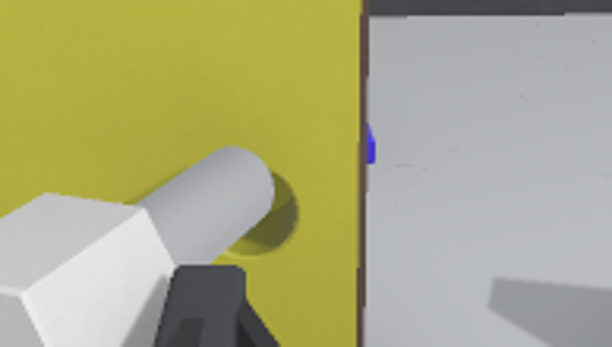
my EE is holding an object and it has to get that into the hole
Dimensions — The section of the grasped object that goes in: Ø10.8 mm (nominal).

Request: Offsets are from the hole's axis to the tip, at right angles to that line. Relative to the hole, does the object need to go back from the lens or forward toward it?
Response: Back from the lens, 5 mm.
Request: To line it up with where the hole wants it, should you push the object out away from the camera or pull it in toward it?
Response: Push out
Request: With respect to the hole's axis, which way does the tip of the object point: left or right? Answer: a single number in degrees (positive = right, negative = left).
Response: 20.0
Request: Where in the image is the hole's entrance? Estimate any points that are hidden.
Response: (249, 213)
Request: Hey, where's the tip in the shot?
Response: (236, 186)
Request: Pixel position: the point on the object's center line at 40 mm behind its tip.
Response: (74, 309)
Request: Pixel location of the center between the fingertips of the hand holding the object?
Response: (43, 314)
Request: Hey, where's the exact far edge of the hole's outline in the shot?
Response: (241, 256)
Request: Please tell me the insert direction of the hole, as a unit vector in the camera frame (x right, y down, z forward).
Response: [0.00, -0.17, 0.98]
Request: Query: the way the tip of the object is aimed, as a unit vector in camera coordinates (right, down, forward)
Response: [0.34, -0.12, 0.93]
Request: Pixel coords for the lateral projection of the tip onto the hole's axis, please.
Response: (247, 226)
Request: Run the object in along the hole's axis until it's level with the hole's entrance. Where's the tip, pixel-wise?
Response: (238, 174)
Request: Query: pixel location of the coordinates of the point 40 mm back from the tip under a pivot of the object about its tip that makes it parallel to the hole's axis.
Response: (206, 335)
